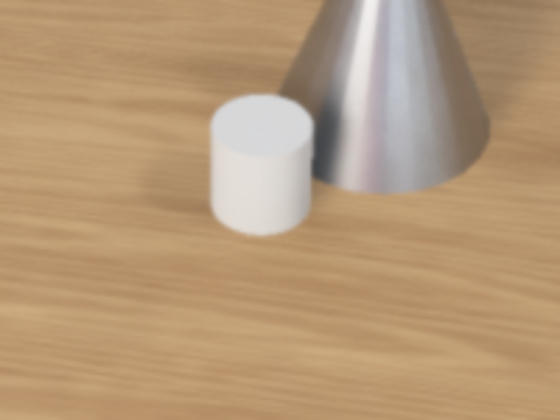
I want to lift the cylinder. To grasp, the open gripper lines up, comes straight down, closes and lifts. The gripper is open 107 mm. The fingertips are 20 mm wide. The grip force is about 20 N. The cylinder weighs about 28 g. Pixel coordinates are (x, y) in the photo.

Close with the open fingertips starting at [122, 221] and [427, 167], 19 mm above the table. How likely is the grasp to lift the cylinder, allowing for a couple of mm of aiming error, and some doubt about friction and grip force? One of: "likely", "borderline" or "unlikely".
borderline
